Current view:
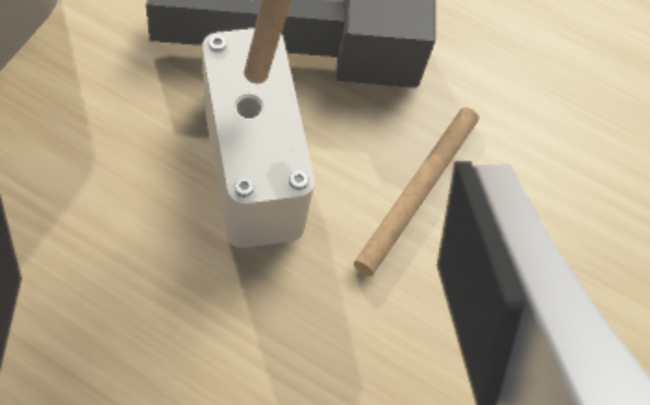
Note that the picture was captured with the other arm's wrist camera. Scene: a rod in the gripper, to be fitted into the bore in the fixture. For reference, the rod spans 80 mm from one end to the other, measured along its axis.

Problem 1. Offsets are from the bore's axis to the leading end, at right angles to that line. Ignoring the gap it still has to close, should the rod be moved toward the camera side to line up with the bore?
Yes
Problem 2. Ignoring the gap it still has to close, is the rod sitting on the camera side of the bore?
No
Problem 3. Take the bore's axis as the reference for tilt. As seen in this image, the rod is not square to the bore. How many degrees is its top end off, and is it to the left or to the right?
7.0 degrees, to the right
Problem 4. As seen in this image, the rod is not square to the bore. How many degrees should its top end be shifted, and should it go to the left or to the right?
7.0 degrees, to the left
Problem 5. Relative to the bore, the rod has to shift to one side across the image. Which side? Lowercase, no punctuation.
left
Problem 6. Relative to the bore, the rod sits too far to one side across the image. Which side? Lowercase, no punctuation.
right
